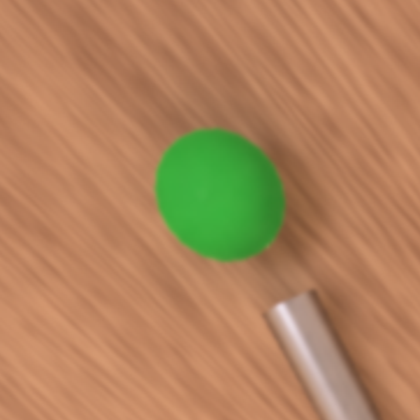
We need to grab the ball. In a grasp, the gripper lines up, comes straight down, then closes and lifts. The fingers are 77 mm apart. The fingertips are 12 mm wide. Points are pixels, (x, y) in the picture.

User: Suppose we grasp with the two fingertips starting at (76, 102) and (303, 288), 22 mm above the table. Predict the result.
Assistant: It's held firmly, and lifts cleanly.
